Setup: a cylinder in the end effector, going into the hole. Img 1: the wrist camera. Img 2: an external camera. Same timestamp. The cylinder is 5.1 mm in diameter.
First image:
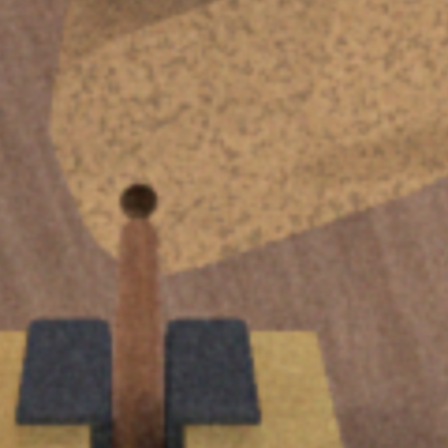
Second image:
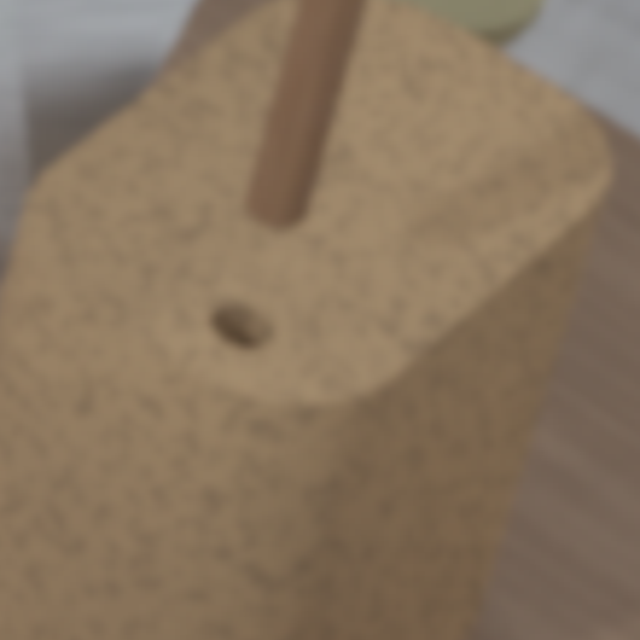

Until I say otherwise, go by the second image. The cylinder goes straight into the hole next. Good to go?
Yes. It's lined up and straight, so push it straight in.
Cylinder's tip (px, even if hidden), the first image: (139, 235)
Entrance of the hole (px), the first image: (138, 202)
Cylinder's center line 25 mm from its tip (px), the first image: (138, 320)
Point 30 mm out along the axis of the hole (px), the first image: (139, 296)
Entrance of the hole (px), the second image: (242, 326)
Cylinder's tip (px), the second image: (274, 213)
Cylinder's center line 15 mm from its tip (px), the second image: (315, 63)
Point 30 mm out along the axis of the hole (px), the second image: (325, 26)
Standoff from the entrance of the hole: 11.5 mm
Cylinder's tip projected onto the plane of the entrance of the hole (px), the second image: (243, 327)
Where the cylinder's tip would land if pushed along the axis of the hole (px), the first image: (139, 202)
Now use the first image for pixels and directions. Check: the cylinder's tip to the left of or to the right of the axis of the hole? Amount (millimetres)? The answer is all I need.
0.0 mm
